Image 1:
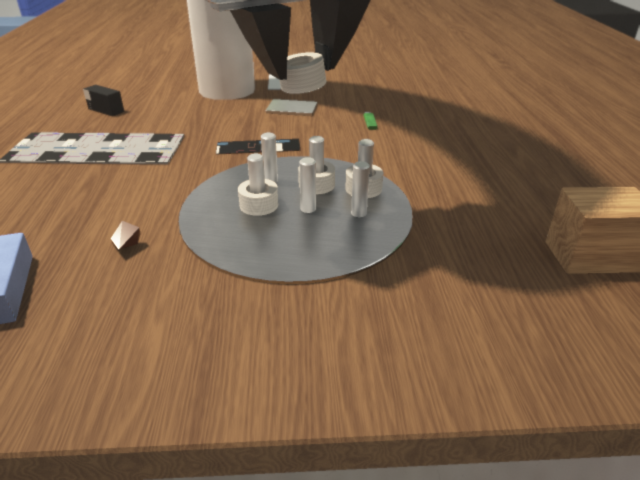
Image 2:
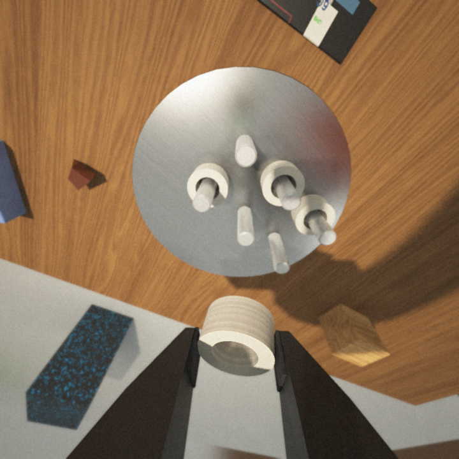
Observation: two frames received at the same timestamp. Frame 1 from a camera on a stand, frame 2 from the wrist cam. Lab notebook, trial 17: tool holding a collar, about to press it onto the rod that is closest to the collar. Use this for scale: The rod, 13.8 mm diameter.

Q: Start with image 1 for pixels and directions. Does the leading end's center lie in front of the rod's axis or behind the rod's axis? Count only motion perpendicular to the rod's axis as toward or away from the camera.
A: In front
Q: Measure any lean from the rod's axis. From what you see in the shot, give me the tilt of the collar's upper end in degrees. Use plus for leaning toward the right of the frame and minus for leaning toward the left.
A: -8.3°
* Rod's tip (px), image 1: (307, 160)
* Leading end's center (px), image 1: (303, 84)
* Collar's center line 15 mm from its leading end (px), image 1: (300, 65)
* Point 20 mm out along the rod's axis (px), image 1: (307, 138)
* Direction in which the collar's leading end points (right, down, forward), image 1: [0.14, 0.79, 0.59]
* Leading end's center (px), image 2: (240, 318)
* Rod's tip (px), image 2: (245, 239)
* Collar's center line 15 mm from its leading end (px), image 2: (235, 348)
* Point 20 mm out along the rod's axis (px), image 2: (246, 256)
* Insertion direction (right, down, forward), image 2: [0.04, -0.54, 0.84]
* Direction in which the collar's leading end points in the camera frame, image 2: [0.18, -0.49, 0.85]
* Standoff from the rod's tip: 65.9 mm
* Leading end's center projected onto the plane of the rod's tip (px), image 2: (239, 243)
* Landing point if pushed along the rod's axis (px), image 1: (305, 163)
